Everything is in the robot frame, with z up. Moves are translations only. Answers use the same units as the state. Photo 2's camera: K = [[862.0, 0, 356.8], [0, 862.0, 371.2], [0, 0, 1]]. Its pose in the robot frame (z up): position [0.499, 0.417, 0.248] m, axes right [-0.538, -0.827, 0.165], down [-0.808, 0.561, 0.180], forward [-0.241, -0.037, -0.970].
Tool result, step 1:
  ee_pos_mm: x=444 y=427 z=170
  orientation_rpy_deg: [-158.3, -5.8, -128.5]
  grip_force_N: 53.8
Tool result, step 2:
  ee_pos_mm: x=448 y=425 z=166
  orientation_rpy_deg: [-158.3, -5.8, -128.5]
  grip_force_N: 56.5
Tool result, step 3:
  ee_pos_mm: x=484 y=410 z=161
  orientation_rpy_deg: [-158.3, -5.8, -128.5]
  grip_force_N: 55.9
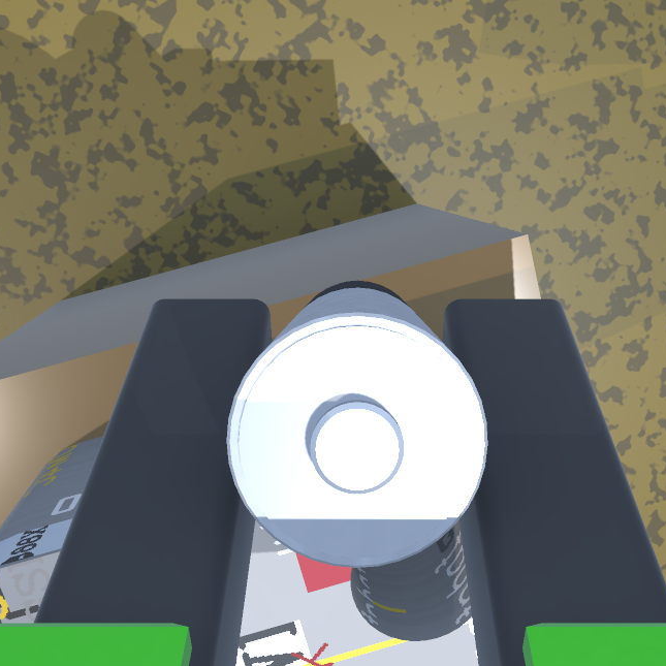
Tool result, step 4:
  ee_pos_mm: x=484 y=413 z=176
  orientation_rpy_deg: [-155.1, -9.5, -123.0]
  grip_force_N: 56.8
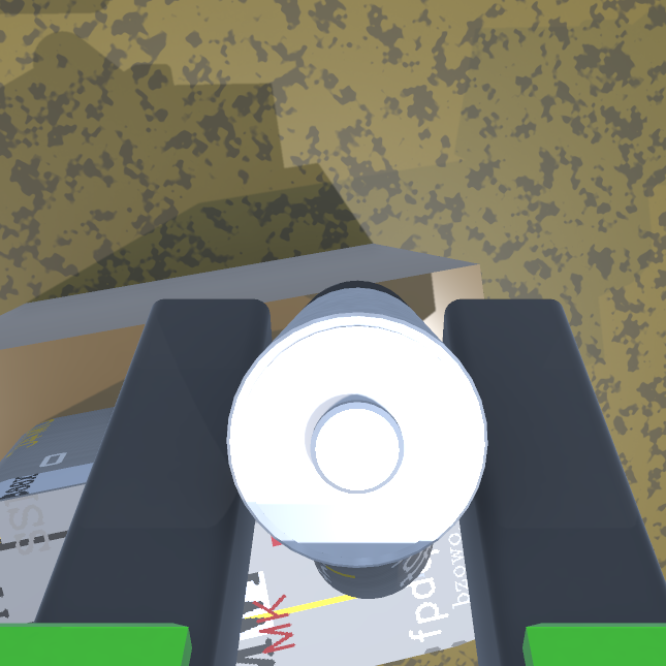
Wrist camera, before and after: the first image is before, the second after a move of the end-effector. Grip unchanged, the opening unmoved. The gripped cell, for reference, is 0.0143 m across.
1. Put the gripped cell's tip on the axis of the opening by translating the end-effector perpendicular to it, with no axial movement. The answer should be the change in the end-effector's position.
x=-28 y=12 z=0
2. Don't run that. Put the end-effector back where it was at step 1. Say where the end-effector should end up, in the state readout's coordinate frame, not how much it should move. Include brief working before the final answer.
Now at x=484 y=413 z=176
Move by x=-40 y=14 z=-6
x: 484 - 40 = 444
y: 413 + 14 = 427
z: 176 - 6 = 170
Answer: x=444 y=427 z=170
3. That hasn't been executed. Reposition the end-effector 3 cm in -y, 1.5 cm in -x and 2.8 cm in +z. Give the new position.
x=469 y=383 z=204
